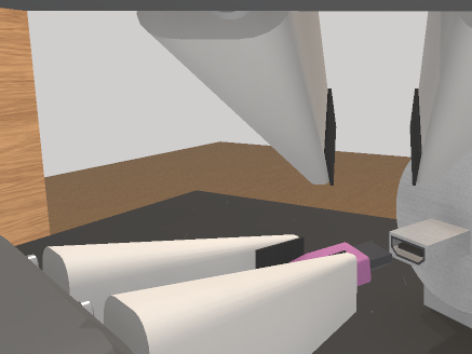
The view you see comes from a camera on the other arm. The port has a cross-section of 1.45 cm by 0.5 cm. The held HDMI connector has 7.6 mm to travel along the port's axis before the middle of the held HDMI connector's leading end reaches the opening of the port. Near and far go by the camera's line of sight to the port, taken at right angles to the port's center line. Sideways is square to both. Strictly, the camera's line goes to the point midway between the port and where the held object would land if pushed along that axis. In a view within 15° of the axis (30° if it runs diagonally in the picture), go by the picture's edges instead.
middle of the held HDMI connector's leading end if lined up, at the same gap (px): [391, 256]
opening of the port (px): [407, 251]
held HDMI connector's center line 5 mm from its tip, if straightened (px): [370, 257]
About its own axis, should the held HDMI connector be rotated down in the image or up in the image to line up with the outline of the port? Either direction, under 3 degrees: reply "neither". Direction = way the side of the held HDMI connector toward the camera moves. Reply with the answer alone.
neither
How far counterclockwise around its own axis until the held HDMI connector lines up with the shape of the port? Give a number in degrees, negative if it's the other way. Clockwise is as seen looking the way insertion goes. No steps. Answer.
-1
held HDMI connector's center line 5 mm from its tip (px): [368, 257]
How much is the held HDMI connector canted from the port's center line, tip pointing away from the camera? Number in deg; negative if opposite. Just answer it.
-11
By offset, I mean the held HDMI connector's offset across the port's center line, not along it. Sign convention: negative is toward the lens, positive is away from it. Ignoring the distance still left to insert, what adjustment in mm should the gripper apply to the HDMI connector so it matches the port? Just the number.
-4.0
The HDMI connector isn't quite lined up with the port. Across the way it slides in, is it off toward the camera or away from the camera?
away
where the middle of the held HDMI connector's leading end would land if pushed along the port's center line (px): [398, 247]
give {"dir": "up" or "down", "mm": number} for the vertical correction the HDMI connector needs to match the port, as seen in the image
{"dir": "down", "mm": 2.1}
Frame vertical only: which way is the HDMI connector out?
Toward the top
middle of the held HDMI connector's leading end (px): [381, 253]
